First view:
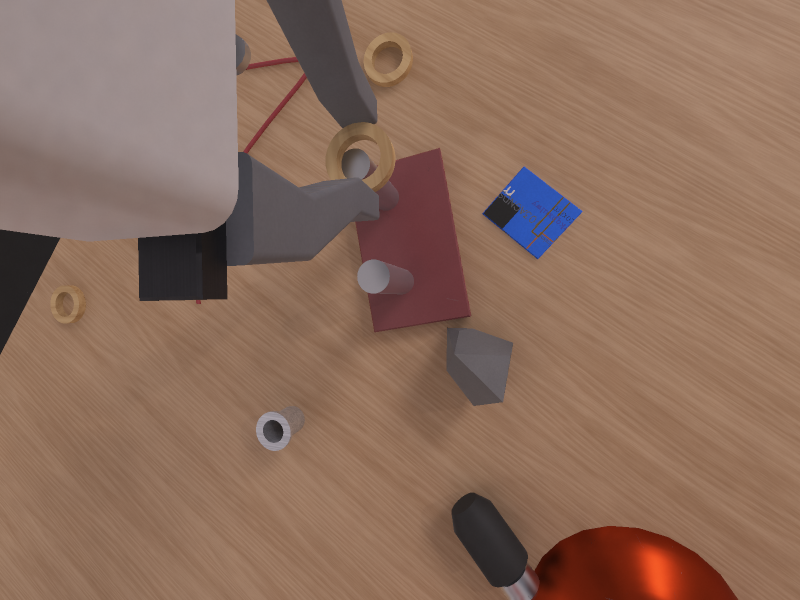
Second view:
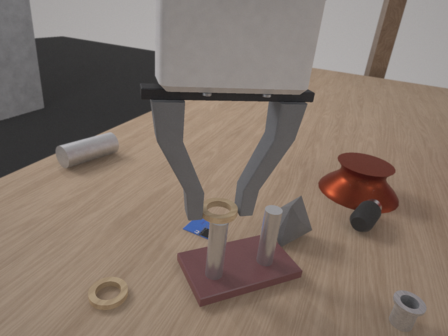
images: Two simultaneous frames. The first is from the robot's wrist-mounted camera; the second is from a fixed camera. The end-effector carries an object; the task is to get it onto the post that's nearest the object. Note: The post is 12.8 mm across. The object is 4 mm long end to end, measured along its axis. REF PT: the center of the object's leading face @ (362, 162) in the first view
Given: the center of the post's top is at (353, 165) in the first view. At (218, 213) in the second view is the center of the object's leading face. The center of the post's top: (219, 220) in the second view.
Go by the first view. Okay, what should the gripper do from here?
Move the object 4 mm to the left. Then slide it straight on.
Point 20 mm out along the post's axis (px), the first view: (332, 143)
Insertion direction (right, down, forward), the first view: [0.24, 0.00, 0.97]
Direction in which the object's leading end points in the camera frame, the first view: [0.24, 0.02, 0.97]
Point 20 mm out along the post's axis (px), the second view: (222, 194)
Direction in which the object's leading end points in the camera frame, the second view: [-0.06, 0.89, 0.44]
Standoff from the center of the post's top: 3 mm
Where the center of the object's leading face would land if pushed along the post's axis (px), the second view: (218, 216)
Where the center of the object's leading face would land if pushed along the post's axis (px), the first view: (364, 164)
